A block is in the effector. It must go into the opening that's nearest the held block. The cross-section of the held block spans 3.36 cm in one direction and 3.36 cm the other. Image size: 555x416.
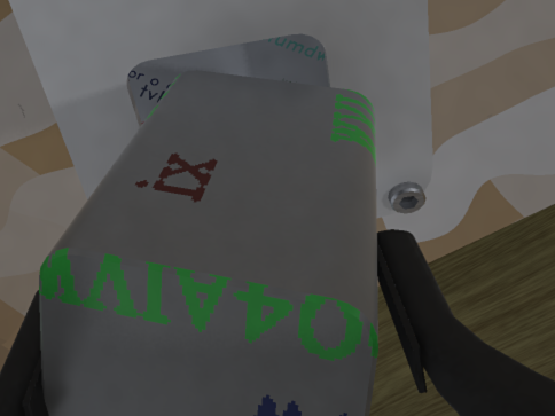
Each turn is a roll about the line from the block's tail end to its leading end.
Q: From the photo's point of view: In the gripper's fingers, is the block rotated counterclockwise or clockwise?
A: clockwise
